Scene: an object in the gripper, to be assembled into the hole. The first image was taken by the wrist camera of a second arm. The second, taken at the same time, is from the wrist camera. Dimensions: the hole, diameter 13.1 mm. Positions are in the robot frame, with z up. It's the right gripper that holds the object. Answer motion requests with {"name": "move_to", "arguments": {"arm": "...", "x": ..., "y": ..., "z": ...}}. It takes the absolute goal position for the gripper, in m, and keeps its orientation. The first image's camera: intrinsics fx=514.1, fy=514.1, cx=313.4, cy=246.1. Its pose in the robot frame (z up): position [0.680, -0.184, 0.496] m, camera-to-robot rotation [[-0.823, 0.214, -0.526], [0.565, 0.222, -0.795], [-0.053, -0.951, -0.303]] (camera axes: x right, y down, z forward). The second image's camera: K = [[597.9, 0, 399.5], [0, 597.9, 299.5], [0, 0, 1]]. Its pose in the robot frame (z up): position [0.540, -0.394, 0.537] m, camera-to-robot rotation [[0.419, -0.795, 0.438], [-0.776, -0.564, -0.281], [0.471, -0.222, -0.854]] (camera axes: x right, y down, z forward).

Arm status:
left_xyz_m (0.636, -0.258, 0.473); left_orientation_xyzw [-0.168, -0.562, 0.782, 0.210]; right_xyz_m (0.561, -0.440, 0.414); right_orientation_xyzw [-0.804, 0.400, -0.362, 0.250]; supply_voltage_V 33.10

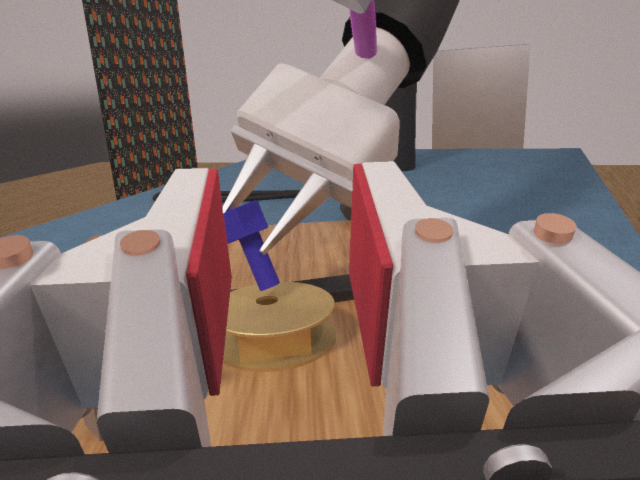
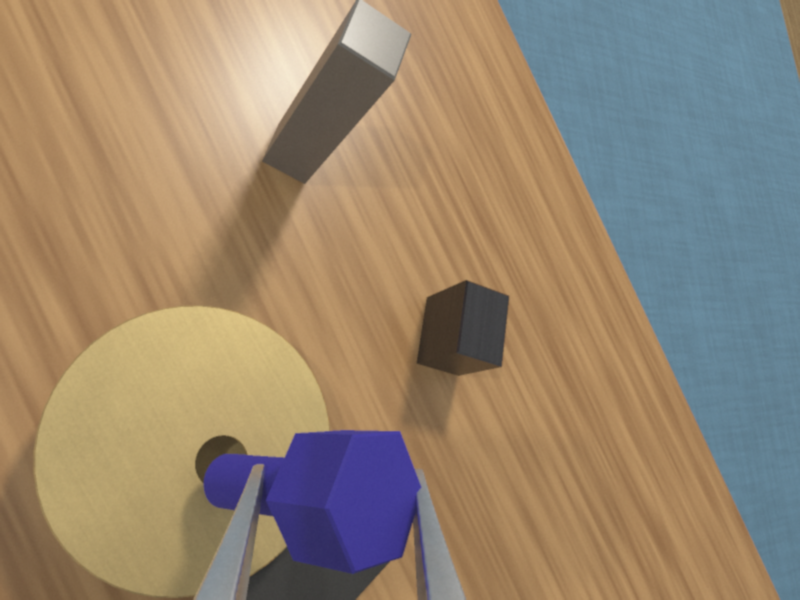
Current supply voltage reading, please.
33.10 V

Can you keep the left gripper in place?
{"name": "move_to", "arguments": {"arm": "left", "x": 0.636, "y": -0.258, "z": 0.473}}
